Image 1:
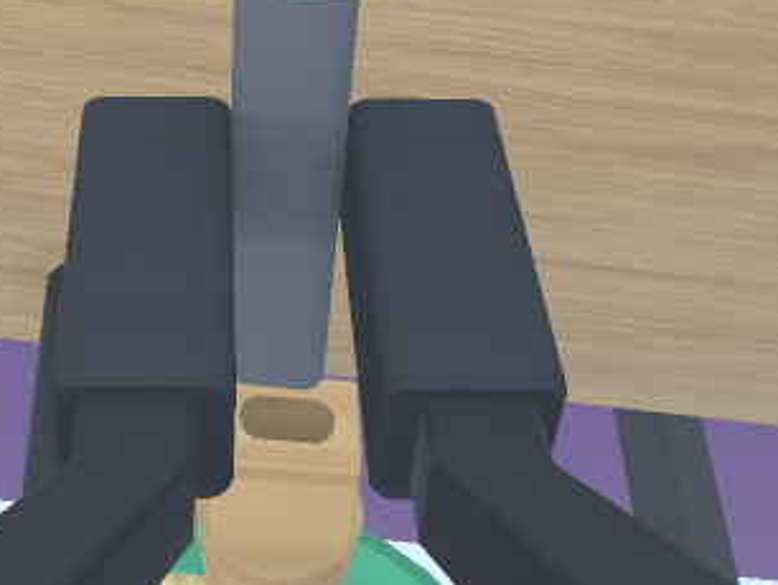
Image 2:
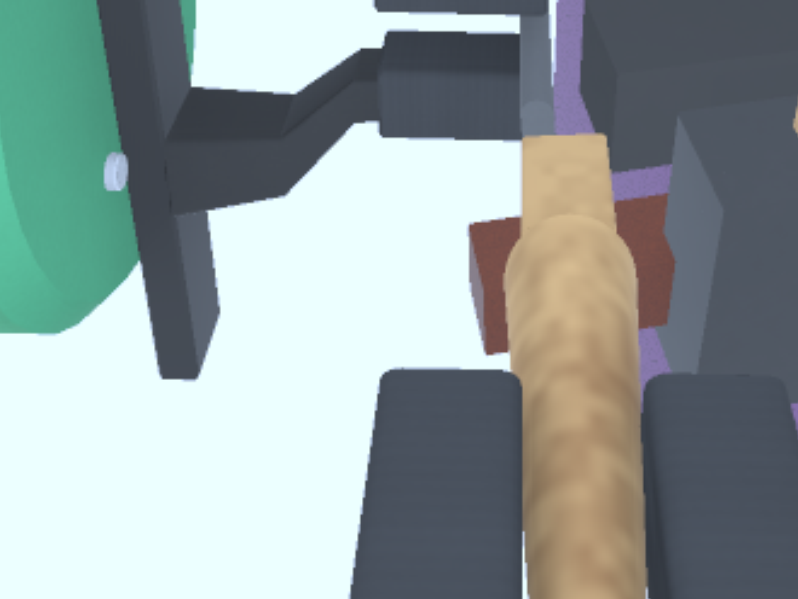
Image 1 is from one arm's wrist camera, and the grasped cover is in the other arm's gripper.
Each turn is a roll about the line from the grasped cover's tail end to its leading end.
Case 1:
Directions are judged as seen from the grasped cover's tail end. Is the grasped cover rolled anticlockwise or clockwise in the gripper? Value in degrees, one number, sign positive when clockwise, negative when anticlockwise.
-3.9
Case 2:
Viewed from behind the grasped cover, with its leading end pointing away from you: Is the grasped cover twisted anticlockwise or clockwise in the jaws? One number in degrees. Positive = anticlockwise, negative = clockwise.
3.9
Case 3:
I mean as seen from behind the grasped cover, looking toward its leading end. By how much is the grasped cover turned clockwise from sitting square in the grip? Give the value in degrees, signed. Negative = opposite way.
-3.9
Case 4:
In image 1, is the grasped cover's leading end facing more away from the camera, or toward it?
Toward
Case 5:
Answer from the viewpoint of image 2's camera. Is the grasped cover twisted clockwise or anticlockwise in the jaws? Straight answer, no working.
Anticlockwise
